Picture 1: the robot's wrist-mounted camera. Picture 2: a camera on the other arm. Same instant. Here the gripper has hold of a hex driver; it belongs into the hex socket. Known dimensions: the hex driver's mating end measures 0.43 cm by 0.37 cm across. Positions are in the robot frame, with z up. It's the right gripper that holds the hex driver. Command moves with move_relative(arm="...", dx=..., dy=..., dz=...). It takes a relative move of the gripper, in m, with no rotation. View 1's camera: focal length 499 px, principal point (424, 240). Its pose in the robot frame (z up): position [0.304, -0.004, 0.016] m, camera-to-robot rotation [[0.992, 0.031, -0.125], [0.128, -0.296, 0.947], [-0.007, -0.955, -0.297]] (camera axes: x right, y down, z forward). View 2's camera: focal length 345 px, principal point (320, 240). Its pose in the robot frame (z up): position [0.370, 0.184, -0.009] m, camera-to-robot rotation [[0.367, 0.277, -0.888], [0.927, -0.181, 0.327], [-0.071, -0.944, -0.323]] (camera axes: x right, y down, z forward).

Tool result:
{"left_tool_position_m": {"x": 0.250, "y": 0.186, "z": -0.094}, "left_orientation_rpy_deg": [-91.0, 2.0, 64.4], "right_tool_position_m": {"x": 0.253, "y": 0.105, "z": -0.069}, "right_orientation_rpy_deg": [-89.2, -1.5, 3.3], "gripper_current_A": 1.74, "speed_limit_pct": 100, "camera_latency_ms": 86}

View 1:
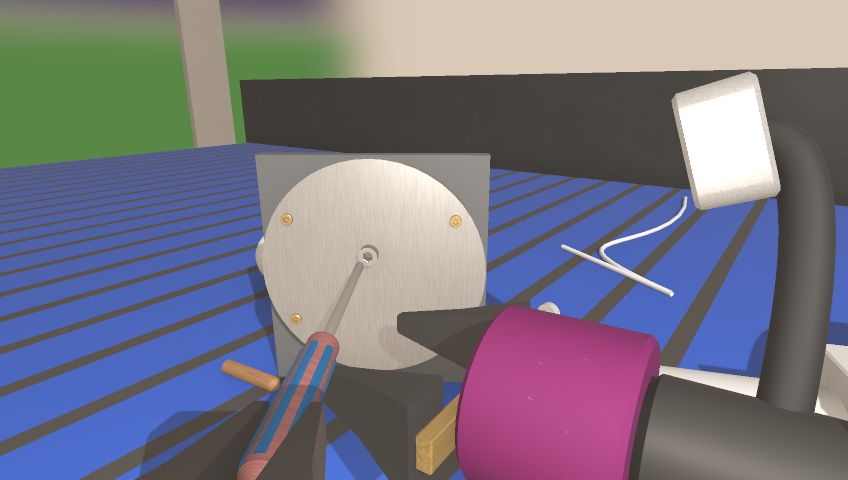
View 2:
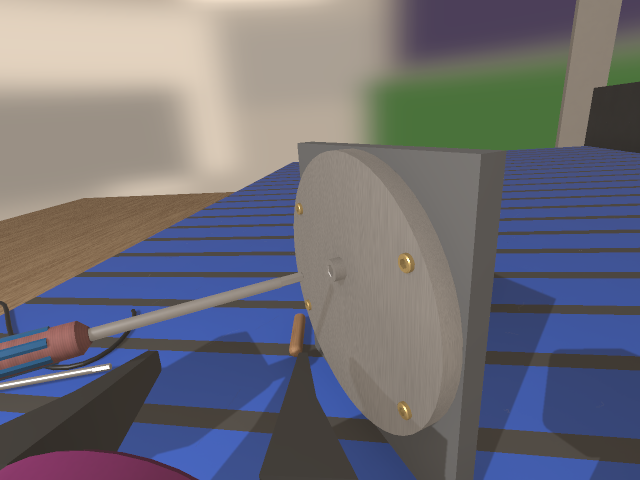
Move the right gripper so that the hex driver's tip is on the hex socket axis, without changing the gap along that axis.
move_relative(arm="right", dx=0.001, dy=0.000, dz=0.000)

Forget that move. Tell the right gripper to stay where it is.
move_relative(arm="right", dx=0.000, dy=0.000, dz=0.000)

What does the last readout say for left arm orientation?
[-91.0, 2.0, 64.4]
